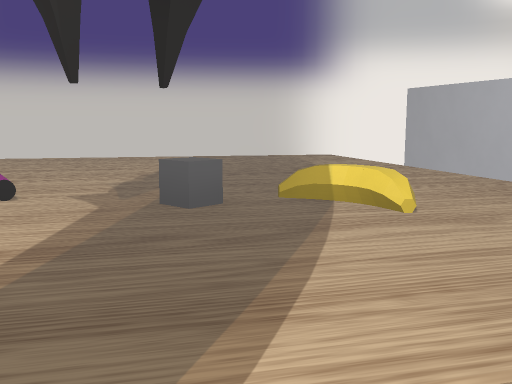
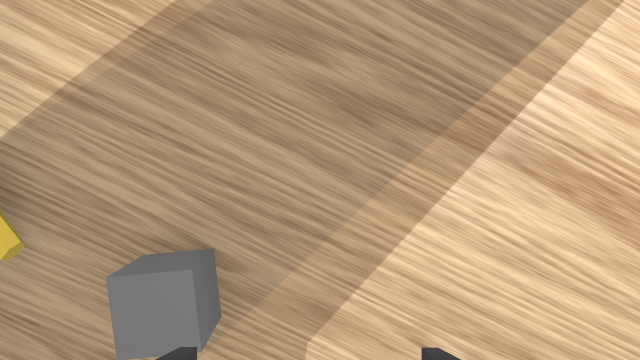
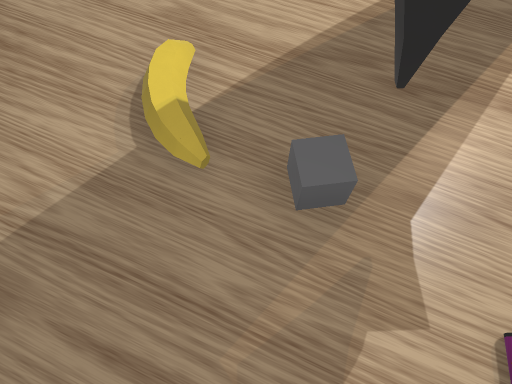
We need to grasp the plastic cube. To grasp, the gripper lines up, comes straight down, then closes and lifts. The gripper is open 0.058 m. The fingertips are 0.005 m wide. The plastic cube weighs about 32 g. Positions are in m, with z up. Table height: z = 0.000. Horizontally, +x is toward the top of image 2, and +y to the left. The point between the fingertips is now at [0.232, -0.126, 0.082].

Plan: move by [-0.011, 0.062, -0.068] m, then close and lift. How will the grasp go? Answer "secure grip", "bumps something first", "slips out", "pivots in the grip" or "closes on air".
secure grip

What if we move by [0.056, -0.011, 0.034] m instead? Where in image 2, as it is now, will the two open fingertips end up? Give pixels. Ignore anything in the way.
[194, 126] and [554, 131]

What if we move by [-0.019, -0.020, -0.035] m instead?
[283, 355] and [447, 355]
